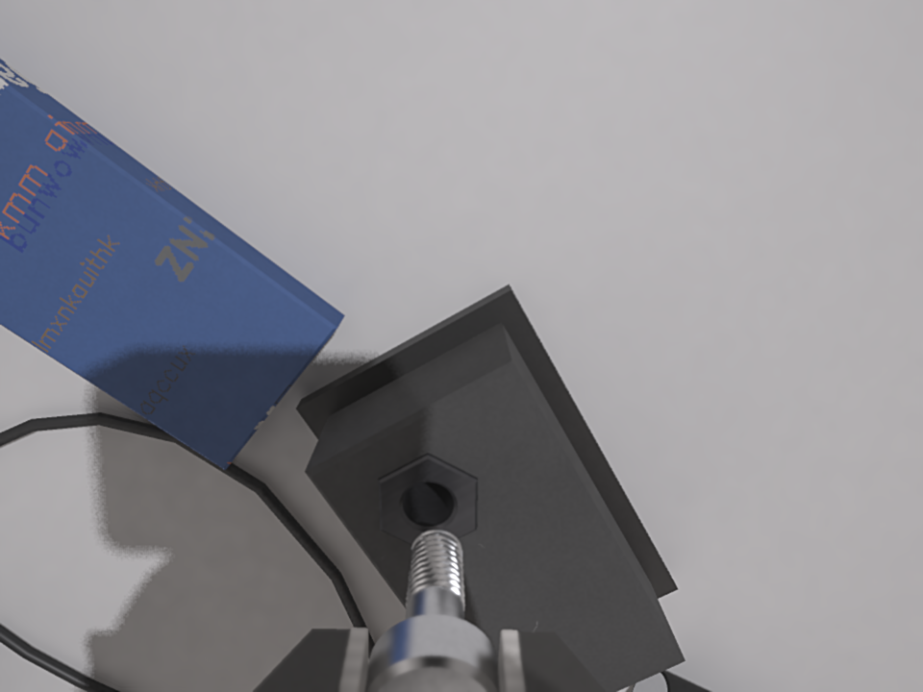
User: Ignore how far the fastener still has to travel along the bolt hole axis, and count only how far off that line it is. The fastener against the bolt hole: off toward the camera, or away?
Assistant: away
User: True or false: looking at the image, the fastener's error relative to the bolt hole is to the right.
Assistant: True
